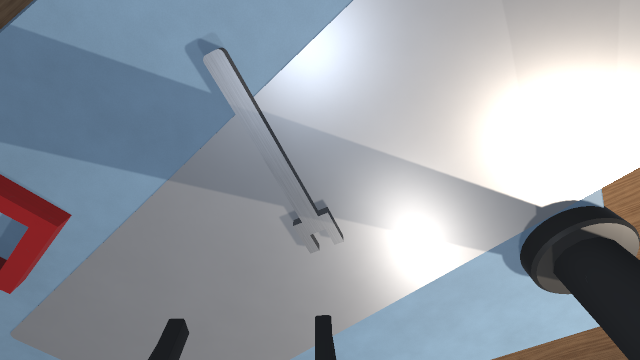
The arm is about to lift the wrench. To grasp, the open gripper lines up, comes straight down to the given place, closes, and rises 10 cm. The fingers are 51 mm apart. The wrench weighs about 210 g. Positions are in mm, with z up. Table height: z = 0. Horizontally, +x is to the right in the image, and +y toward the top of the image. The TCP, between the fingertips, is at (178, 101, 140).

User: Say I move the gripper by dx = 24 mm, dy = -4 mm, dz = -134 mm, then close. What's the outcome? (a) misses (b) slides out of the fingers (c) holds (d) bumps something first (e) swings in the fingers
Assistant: d

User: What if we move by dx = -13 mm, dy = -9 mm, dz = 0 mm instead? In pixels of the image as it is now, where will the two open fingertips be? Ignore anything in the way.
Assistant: (160, 339) and (284, 336)

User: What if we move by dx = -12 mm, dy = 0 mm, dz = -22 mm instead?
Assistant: (178, 283) and (289, 280)
